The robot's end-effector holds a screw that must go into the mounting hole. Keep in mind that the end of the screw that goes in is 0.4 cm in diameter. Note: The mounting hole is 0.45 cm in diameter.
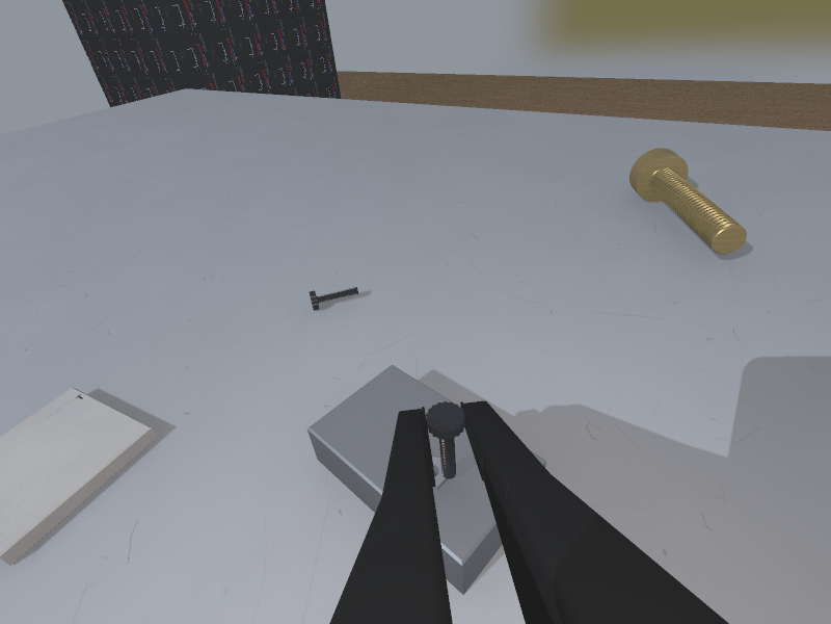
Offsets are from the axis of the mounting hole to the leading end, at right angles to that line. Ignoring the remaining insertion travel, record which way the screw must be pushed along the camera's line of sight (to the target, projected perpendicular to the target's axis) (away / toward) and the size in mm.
Away, 2.0 mm

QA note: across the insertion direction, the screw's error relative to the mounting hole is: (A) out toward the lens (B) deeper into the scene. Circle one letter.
A

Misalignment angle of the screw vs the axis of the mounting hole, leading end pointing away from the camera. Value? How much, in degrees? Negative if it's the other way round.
0

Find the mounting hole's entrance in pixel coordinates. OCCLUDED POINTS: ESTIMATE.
(431, 470)

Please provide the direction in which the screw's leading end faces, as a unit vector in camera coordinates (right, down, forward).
[0.08, 0.80, 0.59]

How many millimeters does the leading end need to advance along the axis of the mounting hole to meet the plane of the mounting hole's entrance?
1.3 mm

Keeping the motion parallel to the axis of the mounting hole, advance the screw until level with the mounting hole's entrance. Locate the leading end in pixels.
(449, 475)
